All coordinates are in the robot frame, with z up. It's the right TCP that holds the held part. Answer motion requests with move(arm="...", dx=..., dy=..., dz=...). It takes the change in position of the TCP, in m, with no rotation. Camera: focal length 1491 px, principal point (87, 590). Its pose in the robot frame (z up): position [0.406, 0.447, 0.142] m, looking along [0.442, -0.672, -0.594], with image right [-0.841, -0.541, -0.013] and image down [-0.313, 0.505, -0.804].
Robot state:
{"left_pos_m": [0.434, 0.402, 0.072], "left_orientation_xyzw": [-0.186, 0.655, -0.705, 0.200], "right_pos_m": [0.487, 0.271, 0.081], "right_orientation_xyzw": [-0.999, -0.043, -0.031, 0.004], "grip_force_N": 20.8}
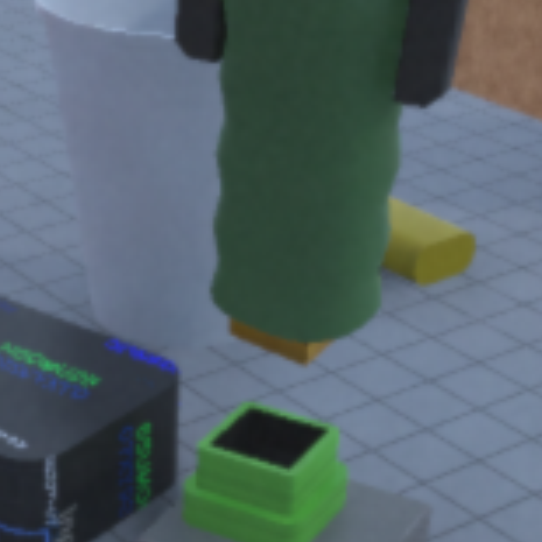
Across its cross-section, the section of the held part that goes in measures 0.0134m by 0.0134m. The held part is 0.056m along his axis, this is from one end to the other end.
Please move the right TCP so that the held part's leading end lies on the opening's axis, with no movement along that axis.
move(arm="right", dx=0.003, dy=-0.002, dz=0.000)
